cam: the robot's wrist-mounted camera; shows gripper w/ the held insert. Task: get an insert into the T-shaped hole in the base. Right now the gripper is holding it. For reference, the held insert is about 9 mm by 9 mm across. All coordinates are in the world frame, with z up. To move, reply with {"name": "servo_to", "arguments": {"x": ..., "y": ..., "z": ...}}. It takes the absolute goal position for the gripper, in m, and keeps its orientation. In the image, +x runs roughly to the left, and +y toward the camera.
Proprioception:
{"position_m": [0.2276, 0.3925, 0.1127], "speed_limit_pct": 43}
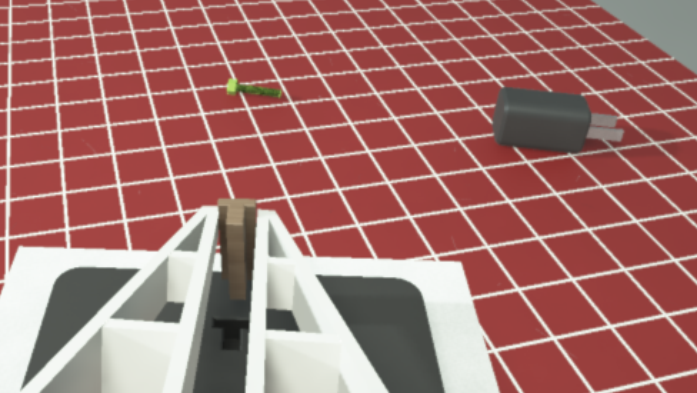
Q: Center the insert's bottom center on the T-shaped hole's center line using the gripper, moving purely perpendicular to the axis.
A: {"name": "servo_to", "arguments": {"x": 0.2289, "y": 0.4001, "z": 0.1127}}
